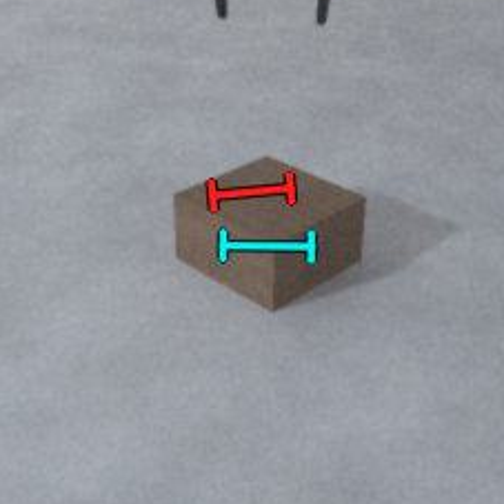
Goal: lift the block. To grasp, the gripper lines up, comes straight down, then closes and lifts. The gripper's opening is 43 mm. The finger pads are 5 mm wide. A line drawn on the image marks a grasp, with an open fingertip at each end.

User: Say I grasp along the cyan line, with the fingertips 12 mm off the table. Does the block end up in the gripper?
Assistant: No.
